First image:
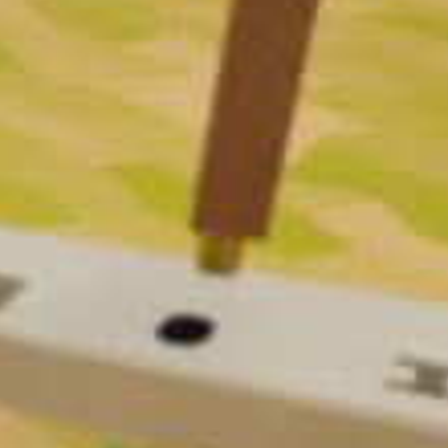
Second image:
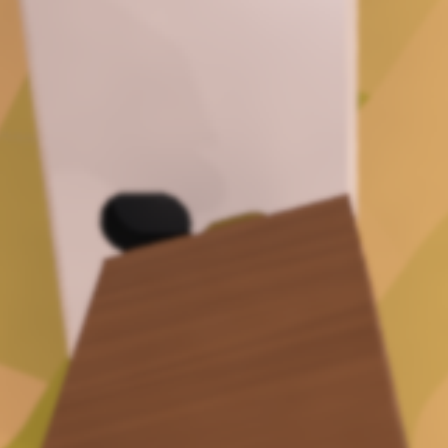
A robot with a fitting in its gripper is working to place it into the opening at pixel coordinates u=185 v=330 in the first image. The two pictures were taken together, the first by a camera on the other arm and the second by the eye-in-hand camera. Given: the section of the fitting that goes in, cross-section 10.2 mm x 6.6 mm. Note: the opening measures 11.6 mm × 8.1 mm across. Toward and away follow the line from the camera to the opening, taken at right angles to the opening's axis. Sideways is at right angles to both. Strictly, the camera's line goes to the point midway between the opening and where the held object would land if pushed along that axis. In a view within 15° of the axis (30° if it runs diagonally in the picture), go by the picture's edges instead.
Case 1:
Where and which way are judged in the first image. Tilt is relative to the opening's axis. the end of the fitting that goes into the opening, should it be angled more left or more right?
right
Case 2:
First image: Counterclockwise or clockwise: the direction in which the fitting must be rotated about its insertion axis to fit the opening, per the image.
clockwise
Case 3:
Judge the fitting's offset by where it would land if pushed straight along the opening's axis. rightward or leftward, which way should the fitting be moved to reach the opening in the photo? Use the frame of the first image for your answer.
leftward
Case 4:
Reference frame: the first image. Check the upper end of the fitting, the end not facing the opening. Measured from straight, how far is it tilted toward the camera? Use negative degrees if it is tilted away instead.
-4°
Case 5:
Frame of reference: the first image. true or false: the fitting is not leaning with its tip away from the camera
true
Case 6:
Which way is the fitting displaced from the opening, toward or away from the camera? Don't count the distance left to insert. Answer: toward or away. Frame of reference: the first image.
away
